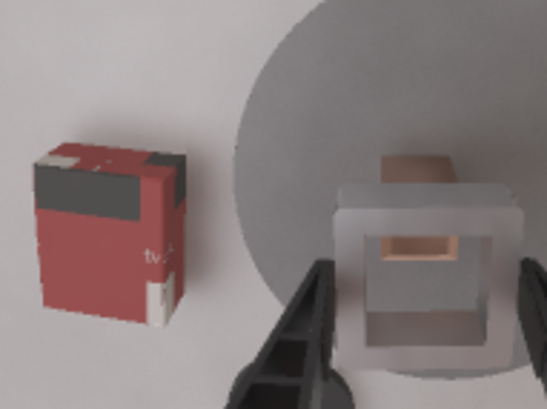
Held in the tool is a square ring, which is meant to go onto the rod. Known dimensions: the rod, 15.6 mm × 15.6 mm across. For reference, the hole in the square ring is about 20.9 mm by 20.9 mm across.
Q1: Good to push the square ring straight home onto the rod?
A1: Yes. It's lined up and straight, so push it straight on.
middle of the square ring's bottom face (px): [423, 261]
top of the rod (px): [420, 228]
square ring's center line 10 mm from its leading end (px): [426, 285]
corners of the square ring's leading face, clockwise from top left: [337, 182], [510, 182], [500, 331], [341, 333]
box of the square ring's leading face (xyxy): [337, 182, 510, 333]
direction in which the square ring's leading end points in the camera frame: [-0.01, -0.30, 0.95]
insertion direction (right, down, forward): [0.00, -0.30, 0.95]
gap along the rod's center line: 11.5 mm
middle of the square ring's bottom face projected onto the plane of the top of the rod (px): [420, 237]
